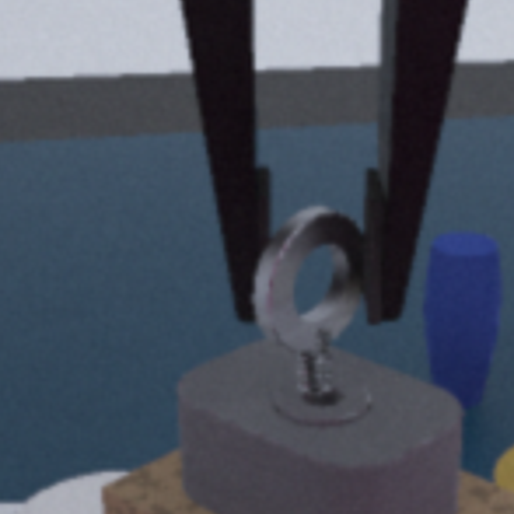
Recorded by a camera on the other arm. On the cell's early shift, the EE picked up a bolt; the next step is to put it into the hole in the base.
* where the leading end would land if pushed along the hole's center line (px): [315, 392]
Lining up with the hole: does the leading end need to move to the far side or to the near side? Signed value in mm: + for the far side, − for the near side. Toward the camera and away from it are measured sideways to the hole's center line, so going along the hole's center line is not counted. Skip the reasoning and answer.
-1.3
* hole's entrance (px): [323, 396]
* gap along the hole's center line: 1.0 mm
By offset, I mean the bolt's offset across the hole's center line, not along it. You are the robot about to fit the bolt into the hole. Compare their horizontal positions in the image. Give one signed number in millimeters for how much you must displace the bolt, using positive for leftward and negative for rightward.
-1.2 mm
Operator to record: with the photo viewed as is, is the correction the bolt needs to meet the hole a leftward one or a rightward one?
Rightward
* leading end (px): [315, 387]
